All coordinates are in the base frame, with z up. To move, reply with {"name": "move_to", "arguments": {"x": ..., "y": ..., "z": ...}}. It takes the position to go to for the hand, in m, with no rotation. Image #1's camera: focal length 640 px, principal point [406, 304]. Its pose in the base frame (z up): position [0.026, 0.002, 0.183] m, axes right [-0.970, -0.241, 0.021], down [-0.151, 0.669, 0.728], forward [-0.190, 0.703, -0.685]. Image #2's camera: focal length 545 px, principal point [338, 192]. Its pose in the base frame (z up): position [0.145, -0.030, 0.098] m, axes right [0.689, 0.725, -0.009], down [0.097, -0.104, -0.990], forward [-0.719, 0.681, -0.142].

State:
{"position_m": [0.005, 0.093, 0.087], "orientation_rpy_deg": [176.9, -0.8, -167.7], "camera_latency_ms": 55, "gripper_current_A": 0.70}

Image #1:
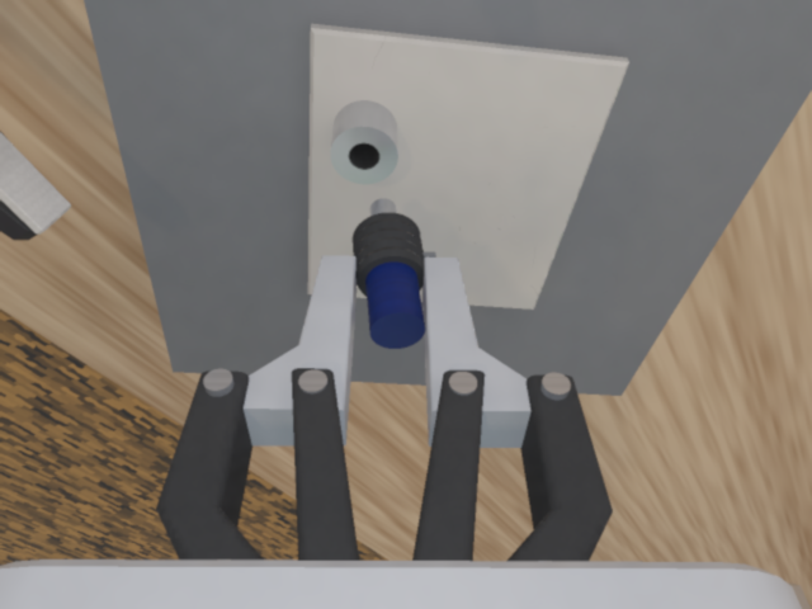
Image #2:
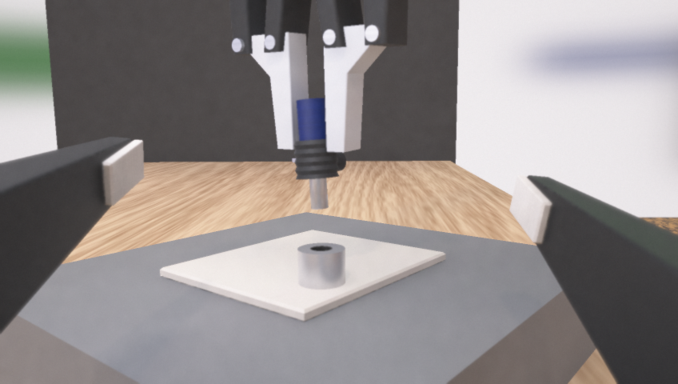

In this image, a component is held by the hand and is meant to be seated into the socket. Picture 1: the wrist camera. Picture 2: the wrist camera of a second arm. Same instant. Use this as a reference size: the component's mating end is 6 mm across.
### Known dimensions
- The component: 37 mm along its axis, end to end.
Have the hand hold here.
{"name": "move_to", "arguments": {"x": 0.005, "y": 0.093, "z": 0.087}}
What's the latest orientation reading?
[176.9, -0.8, -167.7]
